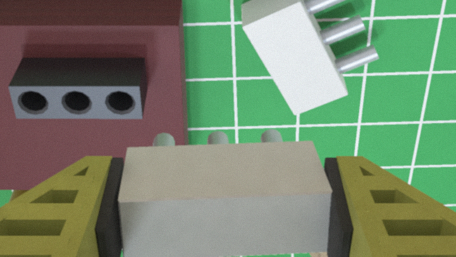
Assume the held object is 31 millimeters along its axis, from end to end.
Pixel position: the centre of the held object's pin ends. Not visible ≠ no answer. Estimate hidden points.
(217, 140)

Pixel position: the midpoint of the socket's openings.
(76, 102)

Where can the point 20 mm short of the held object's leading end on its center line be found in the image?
(222, 192)

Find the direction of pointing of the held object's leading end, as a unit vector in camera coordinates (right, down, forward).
[-0.06, -0.36, 0.93]

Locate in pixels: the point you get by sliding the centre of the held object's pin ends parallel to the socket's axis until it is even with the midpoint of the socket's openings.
(218, 66)

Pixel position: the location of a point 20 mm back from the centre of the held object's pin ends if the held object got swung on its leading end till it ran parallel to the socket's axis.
(216, 210)

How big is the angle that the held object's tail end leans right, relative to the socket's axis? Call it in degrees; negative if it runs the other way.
1

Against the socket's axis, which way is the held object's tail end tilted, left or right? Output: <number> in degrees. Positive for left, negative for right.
-1

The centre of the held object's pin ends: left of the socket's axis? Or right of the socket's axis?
right

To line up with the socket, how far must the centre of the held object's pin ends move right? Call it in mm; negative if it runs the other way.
-36

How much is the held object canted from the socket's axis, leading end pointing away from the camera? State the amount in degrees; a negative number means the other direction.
13

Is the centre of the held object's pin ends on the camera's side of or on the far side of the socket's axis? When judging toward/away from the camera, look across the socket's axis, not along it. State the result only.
camera's side

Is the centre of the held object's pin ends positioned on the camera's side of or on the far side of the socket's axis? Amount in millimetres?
20 mm to the camera's side
